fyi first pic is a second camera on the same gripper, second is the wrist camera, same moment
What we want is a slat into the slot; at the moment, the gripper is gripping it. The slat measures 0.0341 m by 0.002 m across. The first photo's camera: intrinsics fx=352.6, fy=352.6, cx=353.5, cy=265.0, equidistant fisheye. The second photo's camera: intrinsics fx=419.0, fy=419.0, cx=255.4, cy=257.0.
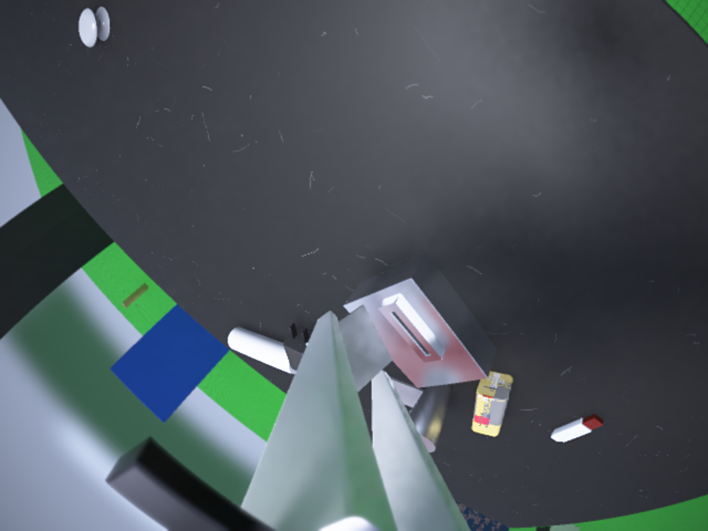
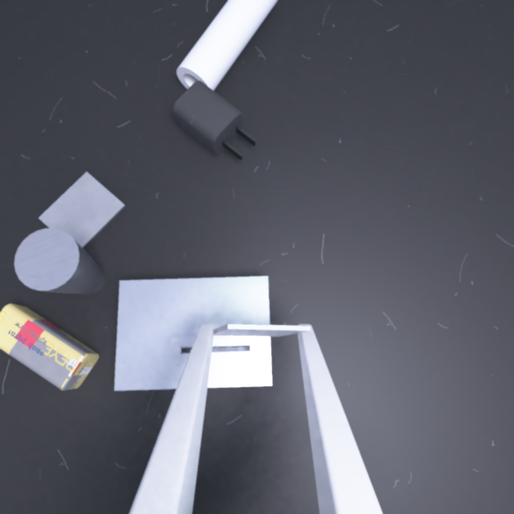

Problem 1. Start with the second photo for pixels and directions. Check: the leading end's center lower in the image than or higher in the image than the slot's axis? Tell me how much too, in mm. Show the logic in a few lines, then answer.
Leading end at (244, 334), slot at (215, 349)
Gap along the axis ≈ 11.7 mm
Pushed straight in, it lands at (244, 335)
Its miss has a component of 13.8 px up in the image
Scale that way ≈ 2.02 px/mm
Offset = 13.8 / 2.02 = 6.8 mm
Answer: 6.8 mm higher

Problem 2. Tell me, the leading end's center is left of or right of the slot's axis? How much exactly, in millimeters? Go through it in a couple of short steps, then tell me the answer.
Leading end at (244, 334), slot at (215, 349)
Gap along the axis ≈ 11.7 mm
Pushed straight in, it lands at (244, 335)
Its miss has a component of 29.3 px right
Scale that way ≈ 1.98 px/mm
Offset = 29.3 / 1.98 = 14.8 mm
Answer: 14.8 mm right

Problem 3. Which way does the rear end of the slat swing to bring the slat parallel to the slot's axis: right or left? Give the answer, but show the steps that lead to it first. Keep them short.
Leading end at (244, 334)
30 mm back along its center line: (262, 329)
If it were straight, that would be at (242, 329)
The difference has a component of 20.1 px right
At about 2.42 px/mm, that's 20.1 / 2.42 = 8.3 mm
Its rear end leans asin(8.3 / 30) = 16° that way, so its leading end points left
Answer: Left

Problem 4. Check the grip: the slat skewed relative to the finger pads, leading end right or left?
Left
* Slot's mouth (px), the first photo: (410, 334)
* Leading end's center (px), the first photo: (377, 333)
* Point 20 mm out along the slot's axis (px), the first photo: (396, 361)
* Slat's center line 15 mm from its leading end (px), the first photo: (359, 347)
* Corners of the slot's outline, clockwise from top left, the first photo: (390, 313), (393, 312), (429, 354), (426, 355)
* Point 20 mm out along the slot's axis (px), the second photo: (211, 348)
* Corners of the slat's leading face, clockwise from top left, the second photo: (209, 331), (277, 332), (277, 336), (208, 335)
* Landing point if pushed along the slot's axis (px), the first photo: (386, 318)

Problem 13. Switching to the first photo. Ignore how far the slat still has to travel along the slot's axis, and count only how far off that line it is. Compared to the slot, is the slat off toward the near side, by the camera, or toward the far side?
Toward the near side, 2.2 mm.
